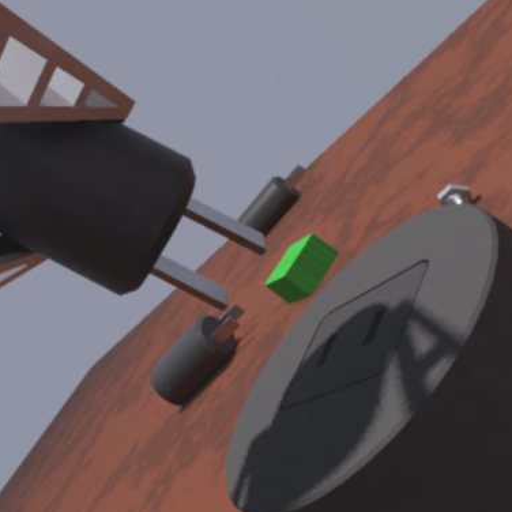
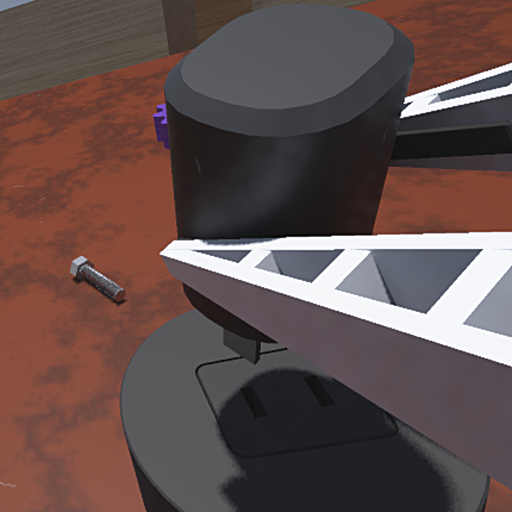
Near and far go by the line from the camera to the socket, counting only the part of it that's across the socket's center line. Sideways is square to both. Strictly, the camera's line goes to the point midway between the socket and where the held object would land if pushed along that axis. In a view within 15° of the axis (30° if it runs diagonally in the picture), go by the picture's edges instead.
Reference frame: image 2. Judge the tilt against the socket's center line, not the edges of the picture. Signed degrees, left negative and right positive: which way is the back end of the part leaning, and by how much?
+4.2°

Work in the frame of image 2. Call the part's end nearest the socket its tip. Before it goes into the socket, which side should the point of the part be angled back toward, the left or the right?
It should be angled back toward the right.

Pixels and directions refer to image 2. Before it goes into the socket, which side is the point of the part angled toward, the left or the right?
It's angled toward the left.

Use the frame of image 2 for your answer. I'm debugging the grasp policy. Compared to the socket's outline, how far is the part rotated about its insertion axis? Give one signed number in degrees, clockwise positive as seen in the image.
-33.6°

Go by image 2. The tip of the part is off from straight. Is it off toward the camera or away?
away

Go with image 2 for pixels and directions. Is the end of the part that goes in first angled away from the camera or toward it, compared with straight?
away

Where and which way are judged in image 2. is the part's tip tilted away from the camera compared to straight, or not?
yes

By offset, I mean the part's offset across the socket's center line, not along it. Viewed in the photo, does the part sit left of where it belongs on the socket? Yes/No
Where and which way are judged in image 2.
Yes

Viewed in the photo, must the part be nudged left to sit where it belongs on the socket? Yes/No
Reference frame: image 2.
No
